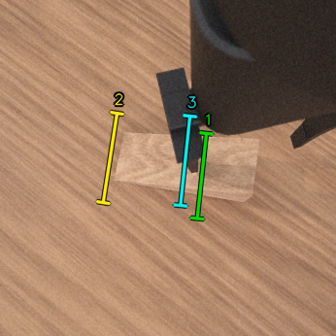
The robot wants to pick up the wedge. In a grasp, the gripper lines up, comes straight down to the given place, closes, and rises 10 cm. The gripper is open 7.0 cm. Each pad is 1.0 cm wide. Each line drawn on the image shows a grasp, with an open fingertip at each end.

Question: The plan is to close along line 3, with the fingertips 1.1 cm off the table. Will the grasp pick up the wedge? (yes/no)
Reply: yes
